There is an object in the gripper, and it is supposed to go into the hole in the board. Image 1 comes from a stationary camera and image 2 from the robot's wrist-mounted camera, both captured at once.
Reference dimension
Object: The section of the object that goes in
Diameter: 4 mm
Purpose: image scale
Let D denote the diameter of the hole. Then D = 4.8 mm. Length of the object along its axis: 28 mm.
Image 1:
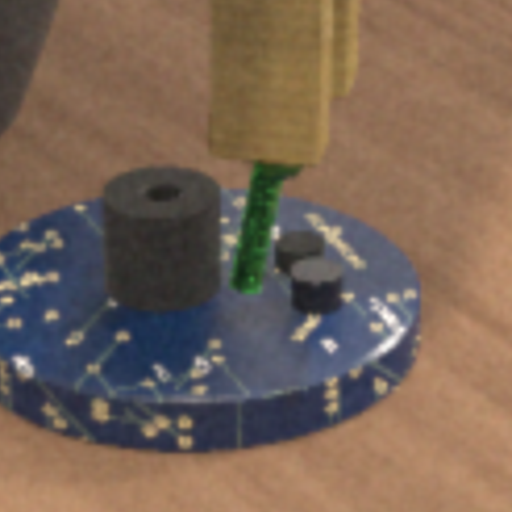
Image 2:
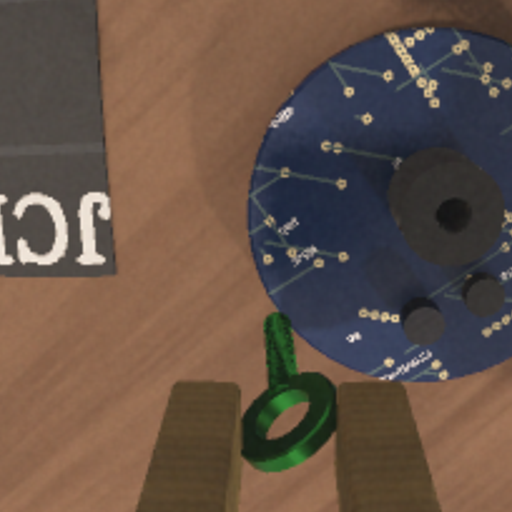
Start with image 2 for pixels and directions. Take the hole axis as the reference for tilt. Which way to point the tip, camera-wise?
Away from the camera.
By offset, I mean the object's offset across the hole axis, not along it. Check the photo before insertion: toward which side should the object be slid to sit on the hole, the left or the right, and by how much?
The right, 28 mm
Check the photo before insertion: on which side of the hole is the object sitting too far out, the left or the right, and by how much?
The left, 28 mm
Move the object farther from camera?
No
